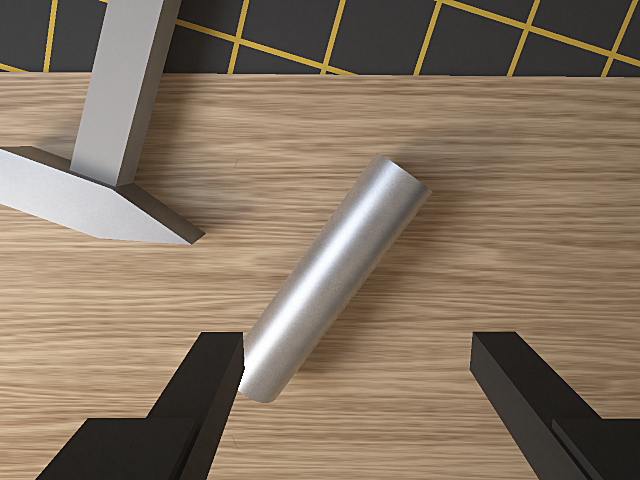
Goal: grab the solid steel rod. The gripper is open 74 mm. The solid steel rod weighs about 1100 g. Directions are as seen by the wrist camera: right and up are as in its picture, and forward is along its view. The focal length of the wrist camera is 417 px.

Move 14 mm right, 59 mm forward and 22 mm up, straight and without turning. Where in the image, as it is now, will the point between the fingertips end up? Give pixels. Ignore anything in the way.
(376, 270)

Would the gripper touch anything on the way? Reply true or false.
false

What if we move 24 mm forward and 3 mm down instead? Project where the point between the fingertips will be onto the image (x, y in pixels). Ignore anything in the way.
(351, 340)
